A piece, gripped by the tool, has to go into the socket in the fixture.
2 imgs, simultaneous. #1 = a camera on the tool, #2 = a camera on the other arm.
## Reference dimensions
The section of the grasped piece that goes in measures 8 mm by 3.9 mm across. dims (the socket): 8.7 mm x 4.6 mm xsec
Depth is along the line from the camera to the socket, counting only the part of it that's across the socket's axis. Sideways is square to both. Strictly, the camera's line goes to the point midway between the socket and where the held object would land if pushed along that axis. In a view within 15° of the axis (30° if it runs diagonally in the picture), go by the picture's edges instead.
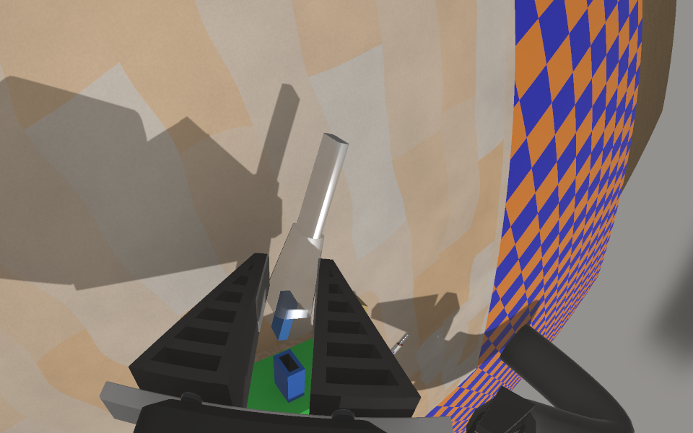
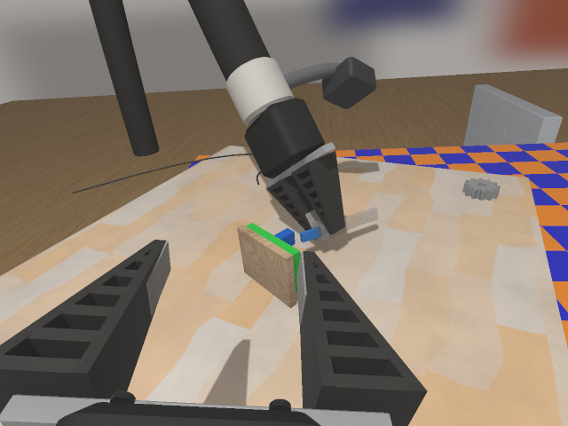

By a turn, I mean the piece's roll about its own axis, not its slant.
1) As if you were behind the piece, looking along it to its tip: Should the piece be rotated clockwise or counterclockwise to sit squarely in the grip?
clockwise

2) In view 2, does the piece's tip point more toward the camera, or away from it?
toward

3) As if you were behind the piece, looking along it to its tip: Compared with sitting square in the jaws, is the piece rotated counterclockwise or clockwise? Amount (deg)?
counterclockwise, 28 degrees

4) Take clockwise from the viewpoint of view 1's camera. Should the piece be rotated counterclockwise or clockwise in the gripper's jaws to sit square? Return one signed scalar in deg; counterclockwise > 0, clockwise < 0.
-28
